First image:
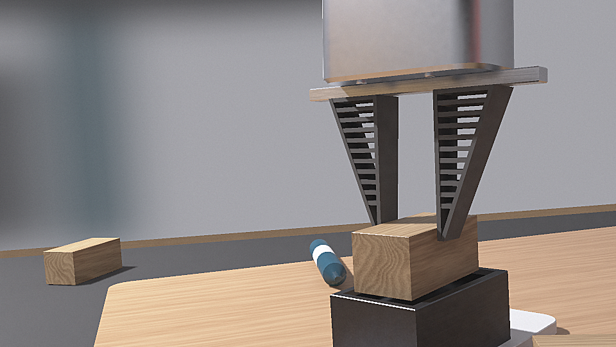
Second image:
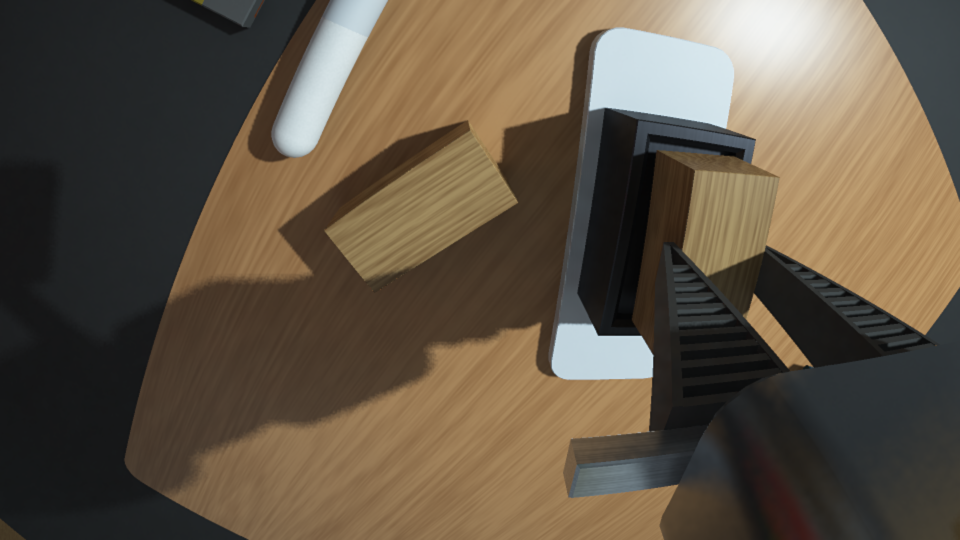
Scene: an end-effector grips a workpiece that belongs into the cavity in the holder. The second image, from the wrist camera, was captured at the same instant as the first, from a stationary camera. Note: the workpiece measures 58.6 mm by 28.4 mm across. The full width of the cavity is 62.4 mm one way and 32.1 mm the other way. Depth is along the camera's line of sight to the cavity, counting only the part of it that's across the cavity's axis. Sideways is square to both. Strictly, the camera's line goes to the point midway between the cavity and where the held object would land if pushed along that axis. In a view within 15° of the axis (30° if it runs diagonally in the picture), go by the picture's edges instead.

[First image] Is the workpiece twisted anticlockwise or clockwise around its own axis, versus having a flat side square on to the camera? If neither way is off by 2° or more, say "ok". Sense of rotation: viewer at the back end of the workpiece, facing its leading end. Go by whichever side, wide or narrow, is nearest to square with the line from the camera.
clockwise

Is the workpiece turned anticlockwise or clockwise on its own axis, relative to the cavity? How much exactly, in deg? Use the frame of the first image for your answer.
anticlockwise, 3°

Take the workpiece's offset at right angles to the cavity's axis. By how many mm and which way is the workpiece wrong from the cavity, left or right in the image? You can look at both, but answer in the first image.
1.2 mm left

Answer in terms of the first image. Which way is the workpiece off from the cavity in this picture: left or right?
left

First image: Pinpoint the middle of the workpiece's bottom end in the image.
[419, 280]

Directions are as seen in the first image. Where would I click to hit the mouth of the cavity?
[422, 281]

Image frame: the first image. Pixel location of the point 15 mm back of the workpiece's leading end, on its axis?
[417, 247]

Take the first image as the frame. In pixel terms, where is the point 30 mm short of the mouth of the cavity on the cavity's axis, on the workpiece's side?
[418, 214]

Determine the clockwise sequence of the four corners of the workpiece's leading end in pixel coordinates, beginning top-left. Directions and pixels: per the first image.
[354, 292], [425, 264], [478, 270], [411, 301]

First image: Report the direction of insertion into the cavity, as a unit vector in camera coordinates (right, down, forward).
[0.06, 1.00, 0.08]

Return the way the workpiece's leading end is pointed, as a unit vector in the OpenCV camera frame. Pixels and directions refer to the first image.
[0.06, 0.99, 0.08]

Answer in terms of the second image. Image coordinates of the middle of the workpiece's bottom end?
[683, 240]

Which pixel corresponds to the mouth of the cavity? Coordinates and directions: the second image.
[679, 240]

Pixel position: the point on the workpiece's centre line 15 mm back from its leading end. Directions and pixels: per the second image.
[703, 259]

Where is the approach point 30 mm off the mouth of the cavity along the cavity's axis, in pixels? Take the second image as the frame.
[723, 280]

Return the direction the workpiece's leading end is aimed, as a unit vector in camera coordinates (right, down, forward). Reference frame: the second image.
[-0.04, -0.42, 0.91]

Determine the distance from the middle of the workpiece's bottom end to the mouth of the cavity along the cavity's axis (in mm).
0.3 mm

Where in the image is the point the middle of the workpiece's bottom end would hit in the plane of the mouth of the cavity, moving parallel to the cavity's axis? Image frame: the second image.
[683, 240]

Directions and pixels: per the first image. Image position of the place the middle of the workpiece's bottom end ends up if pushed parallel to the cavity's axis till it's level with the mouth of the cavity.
[419, 281]

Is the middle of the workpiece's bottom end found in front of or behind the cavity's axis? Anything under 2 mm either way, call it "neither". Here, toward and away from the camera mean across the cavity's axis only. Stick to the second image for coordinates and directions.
neither

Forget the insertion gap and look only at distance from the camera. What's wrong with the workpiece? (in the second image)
Too far from the camera.
